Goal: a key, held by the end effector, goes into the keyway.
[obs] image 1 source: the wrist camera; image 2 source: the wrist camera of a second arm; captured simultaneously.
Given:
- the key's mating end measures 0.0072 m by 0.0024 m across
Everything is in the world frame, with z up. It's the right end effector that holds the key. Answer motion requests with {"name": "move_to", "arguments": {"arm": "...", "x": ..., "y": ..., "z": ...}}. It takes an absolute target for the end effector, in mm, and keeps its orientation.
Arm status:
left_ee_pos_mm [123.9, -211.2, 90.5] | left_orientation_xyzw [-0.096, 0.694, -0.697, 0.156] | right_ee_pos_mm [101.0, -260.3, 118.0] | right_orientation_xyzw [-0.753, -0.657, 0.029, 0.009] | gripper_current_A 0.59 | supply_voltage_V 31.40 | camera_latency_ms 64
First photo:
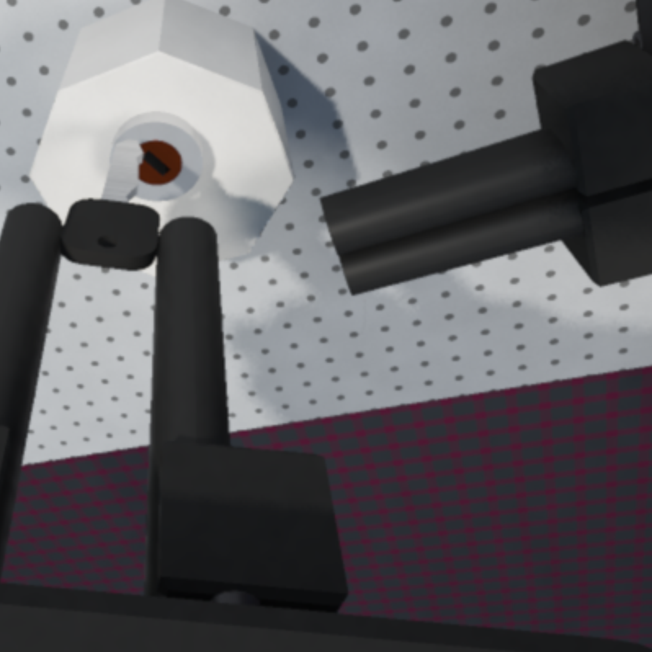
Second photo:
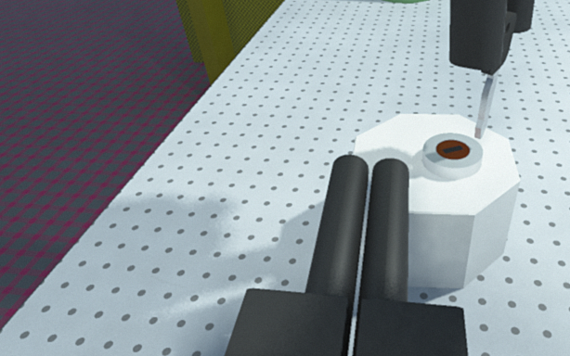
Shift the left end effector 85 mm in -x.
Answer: {"name": "move_to", "arguments": {"arm": "left", "x": 38.9, "y": -211.2, "z": 90.5}}
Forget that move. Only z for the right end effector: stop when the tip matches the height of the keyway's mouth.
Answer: {"name": "move_to", "arguments": {"arm": "right", "x": 101.0, "y": -260.3, "z": 113.3}}
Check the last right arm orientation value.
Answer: [-0.753, -0.657, 0.029, 0.009]
